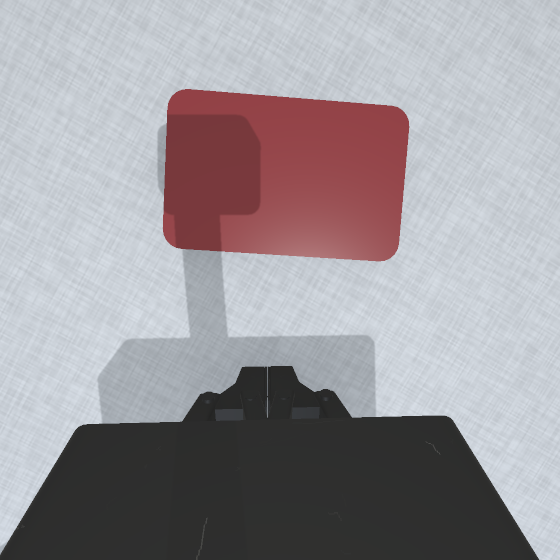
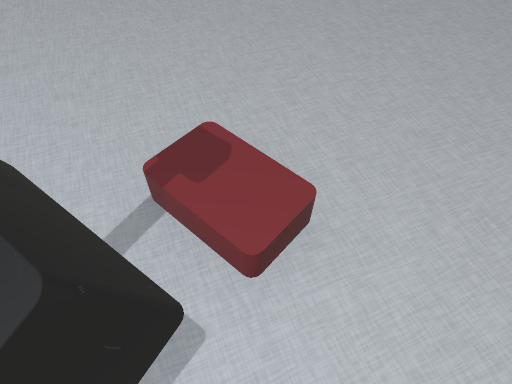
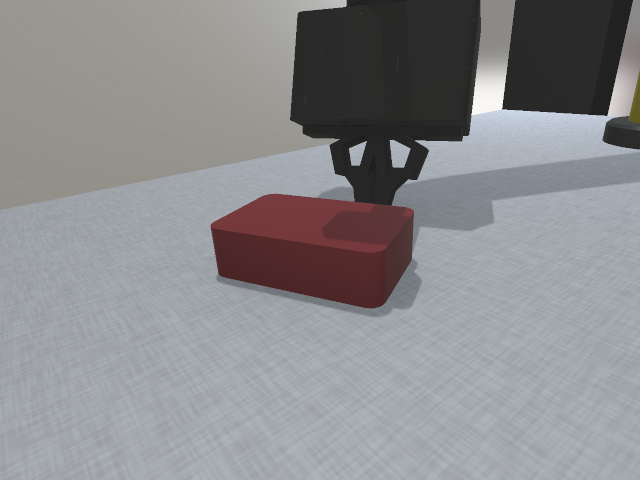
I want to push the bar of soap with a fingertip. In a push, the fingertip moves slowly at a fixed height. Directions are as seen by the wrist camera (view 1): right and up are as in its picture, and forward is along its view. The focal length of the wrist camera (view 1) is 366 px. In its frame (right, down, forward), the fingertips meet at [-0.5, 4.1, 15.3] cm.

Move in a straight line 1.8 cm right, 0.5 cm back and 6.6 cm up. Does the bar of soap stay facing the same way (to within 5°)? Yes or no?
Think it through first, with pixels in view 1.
The push goes from [267, 378] to [310, 217].
In view 1, it goes mostly up.
The center of mass is at [284, 184].
The push's line passes right of the center of mass.
Pushing up, right of the center of mass, turns it counterclockwise.
Answer: No
